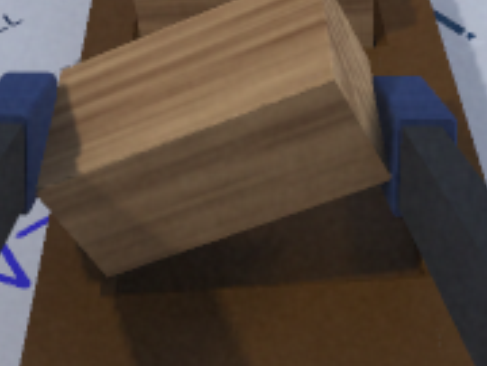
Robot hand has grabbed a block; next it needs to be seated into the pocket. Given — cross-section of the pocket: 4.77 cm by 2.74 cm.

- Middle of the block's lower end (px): (243, 165)
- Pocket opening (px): (265, 205)
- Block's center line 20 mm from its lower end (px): (185, 79)
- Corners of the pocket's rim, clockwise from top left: (128, 153), (397, 136), (425, 266), (113, 285)
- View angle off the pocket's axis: 41 deg
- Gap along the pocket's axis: 9.7 mm
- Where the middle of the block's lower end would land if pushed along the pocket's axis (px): (248, 207)
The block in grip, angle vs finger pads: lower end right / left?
Right
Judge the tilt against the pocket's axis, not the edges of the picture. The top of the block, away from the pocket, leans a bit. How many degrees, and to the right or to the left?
22° to the left
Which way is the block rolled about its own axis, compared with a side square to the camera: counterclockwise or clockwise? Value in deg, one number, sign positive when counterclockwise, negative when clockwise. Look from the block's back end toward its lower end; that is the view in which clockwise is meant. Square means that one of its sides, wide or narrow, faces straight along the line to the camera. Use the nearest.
-24
